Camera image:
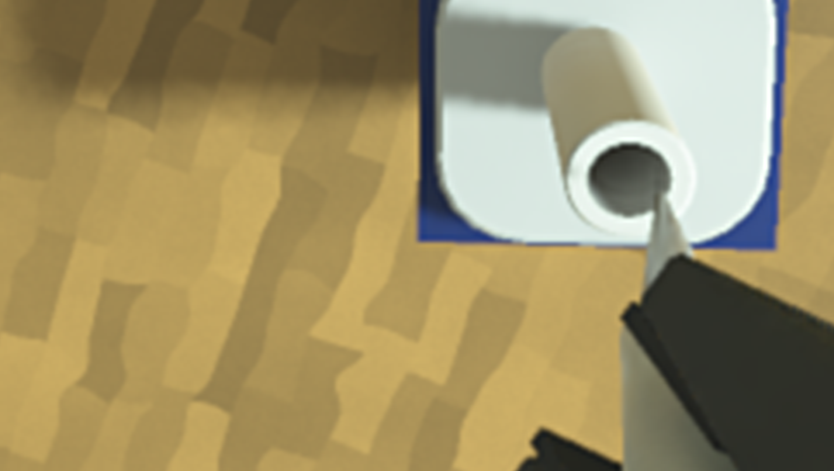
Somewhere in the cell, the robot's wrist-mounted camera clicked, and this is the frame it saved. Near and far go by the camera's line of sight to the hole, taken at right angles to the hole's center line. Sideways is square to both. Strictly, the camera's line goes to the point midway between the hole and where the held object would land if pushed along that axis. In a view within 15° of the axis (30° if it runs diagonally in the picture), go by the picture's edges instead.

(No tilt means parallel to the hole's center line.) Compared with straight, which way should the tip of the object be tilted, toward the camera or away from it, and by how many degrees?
Toward the camera, 5°
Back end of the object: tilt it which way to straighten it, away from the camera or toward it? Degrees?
Away from the camera, 5°
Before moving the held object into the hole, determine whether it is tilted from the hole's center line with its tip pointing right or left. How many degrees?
right, 2 deg
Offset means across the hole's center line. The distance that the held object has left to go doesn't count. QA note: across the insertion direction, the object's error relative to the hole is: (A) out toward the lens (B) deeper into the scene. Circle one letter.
B
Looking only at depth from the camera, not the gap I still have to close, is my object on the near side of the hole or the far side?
It's on the far side.
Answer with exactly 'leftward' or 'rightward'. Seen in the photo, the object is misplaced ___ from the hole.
rightward
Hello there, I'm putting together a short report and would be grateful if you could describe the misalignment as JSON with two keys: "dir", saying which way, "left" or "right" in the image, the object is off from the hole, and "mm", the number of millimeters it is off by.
{"dir": "right", "mm": 2.3}
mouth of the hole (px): (629, 179)
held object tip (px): (661, 198)
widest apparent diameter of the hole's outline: 86 px
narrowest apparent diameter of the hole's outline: 75 px
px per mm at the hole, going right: 10.3
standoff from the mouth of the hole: 6.4 mm
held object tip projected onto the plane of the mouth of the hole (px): (655, 182)
